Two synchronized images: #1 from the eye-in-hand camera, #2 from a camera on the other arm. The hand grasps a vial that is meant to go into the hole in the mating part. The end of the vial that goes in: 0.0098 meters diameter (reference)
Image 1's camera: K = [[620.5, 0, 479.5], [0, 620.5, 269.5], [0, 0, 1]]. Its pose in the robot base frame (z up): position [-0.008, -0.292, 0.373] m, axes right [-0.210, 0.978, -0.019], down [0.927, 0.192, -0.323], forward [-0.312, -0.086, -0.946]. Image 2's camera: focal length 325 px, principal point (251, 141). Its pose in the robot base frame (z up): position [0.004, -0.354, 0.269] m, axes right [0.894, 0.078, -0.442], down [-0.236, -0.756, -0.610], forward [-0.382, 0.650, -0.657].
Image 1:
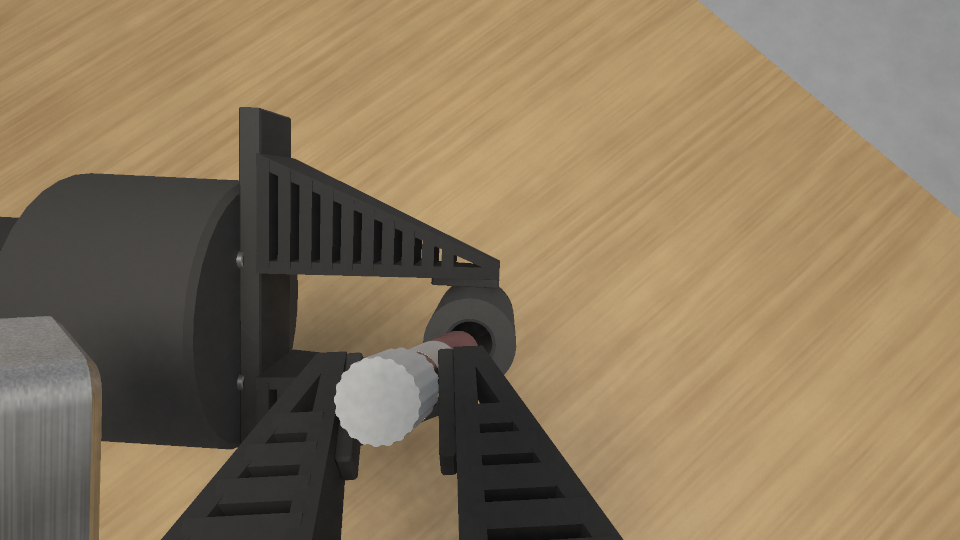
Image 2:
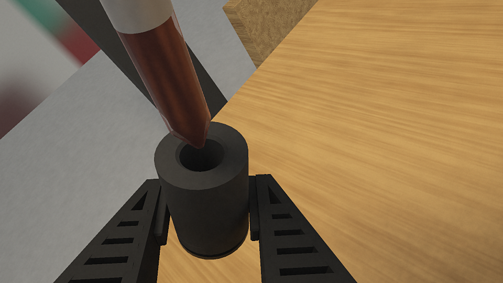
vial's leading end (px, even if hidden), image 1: (464, 347)
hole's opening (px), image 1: (469, 344)
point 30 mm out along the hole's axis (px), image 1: (461, 381)
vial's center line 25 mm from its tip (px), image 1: (443, 360)
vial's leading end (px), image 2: (199, 144)
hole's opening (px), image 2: (201, 151)
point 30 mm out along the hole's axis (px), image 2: (184, 41)
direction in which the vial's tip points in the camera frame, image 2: [0.14, 0.61, 0.78]
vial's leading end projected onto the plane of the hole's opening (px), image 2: (201, 155)
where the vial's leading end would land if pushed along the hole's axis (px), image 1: (465, 344)
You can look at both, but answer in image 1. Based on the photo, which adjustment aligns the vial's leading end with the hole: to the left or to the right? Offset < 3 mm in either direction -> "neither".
neither
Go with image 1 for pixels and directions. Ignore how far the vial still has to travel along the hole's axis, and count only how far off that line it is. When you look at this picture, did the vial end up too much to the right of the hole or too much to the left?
left
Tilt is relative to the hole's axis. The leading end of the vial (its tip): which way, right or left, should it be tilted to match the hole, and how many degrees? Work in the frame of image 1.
Left, 6.3°
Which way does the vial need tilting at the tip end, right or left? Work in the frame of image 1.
Left
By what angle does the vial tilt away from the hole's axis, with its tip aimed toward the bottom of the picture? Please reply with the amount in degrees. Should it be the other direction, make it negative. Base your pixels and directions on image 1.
8.6
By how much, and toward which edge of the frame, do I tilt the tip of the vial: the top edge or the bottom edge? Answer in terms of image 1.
8.6° toward the top edge
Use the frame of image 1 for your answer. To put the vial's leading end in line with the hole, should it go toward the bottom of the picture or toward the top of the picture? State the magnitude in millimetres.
0.1 mm down
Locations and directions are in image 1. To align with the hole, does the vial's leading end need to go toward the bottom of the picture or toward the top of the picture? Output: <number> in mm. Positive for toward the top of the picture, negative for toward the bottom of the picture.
-0.1
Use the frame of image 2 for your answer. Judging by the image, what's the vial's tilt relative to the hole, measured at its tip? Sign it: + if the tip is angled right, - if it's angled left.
9.3°
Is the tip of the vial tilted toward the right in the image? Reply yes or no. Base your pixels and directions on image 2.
yes
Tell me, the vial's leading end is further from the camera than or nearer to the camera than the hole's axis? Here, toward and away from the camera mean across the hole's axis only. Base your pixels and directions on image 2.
nearer
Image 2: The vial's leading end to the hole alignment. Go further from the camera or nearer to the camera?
further
